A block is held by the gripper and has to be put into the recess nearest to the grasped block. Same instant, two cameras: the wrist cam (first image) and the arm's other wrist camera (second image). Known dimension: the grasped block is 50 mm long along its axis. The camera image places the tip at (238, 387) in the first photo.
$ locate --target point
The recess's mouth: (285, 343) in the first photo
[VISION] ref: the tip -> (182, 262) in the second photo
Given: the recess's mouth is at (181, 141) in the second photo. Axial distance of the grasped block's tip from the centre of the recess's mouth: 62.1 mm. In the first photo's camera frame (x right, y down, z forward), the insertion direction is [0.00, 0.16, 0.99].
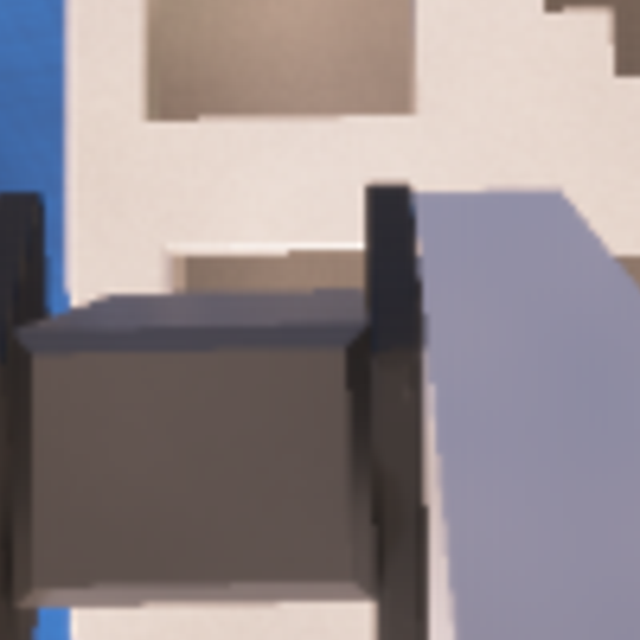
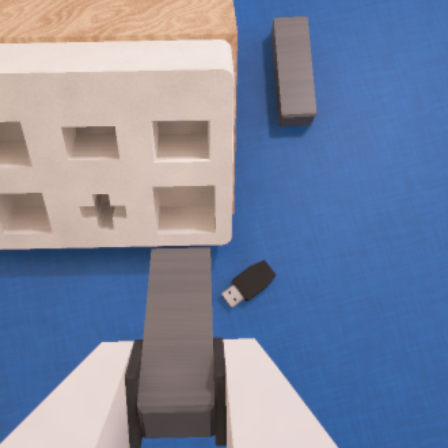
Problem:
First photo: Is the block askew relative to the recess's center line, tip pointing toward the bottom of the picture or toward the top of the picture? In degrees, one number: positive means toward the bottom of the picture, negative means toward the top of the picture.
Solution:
0
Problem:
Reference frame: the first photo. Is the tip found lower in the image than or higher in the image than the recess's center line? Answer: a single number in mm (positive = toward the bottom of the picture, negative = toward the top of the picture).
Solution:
-0.2
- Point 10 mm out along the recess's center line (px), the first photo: (282, 349)
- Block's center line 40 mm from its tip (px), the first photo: (202, 446)
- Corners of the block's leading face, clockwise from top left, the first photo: (127, 309), (347, 304), (350, 466), (129, 471)
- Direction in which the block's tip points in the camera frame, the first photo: [0.00, 0.15, 0.99]
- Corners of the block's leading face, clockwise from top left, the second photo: (155, 249), (206, 248), (207, 274), (158, 275)
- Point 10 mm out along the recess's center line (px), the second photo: (180, 157)
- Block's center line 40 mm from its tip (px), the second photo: (178, 385)
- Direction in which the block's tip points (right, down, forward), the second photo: [-0.02, -0.67, 0.74]
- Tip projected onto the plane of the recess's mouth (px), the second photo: (185, 142)
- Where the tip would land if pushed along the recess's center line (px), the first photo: (268, 341)
